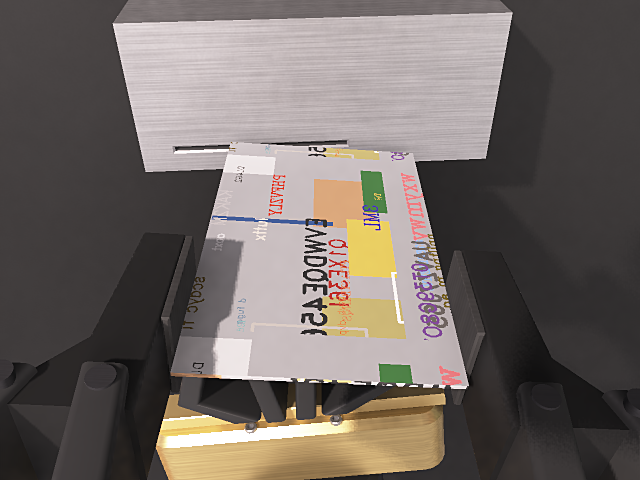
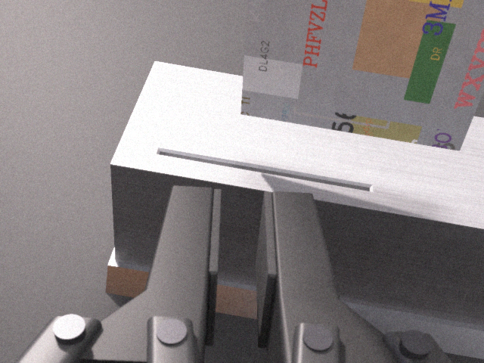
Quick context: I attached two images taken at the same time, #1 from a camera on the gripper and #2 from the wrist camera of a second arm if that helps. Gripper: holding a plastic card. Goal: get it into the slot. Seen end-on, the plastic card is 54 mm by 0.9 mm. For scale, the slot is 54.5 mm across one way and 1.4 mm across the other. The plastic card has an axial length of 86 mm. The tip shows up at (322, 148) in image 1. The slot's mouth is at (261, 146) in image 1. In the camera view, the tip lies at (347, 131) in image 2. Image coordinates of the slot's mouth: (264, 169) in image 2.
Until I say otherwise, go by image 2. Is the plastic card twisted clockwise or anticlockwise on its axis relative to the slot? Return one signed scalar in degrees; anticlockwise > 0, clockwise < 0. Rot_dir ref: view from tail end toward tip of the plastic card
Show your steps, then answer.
Across its tip, its midline runs from (246, 114) to (453, 149)
Matched to the slot, that would run from (245, 119) to (452, 144)
So it's rolled about 4° clockwise
So: -4

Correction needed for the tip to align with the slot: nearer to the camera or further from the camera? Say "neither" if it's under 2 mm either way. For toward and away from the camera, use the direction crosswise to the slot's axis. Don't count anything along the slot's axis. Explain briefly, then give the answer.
Image 2: tip at (347, 131), slot at (264, 169)
Image 1: tip at (322, 148), slot at (261, 146)
Let g be the gap along the axis, d the offset away from image 2's camera, and s the offset to the right in image 2
s ≈ 17.8 mm
In image 2 it looks 13.1 mm out along the axis: 0.74 g + 0.67 d - 0.05 s = 13.1
In image 1 it looks -0.3 mm out along the axis: 0.48 g - 0.87 d + 0.01 s = -0.3
Solving: g = 12.3 mm, d = 7.3 mm
So: nearer

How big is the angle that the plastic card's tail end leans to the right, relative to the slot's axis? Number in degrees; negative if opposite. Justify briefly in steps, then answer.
Tip at (347, 131)
30 mm back along its center line: (372, 21)
If it were straight, that would be at (382, 22)
The difference has a component of 9.4 px to the left
At about 4.77 px/mm, that's 9.4 / 4.77 = 2.0 mm
Its tail end leans asin(2.0 / 30) = 4° that way, so its tip points to the right
So: -4

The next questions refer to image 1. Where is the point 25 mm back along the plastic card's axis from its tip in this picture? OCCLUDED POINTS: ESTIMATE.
(322, 195)

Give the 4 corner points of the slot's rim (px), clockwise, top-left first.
(177, 147), (344, 141), (344, 145), (178, 151)

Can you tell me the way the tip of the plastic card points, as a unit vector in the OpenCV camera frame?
[0.00, -0.61, 0.80]

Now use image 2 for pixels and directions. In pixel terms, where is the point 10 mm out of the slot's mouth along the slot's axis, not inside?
(270, 139)

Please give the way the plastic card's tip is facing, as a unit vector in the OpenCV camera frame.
[-0.05, 0.72, 0.69]

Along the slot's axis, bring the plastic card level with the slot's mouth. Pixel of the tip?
(336, 168)

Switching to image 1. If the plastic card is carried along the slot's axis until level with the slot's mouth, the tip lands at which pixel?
(319, 129)
